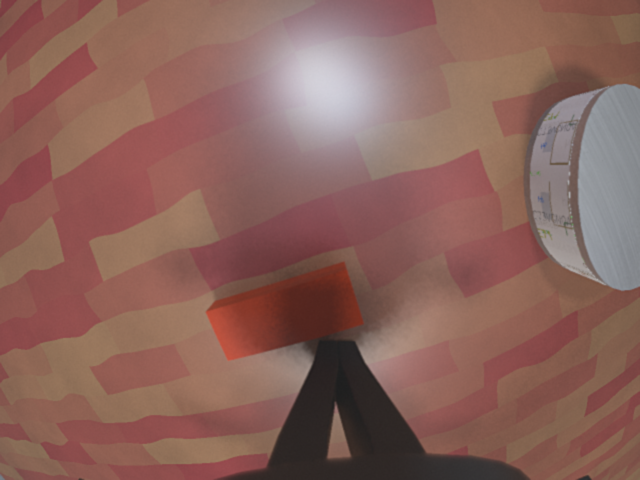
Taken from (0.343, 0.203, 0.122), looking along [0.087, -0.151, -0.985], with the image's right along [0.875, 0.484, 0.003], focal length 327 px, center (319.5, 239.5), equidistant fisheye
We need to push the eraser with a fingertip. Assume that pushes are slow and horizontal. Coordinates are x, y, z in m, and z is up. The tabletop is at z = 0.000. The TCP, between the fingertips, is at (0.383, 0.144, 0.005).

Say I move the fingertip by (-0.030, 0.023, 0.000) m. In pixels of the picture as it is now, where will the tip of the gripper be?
(297, 283)

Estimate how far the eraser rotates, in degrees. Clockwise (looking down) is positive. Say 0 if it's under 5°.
-53
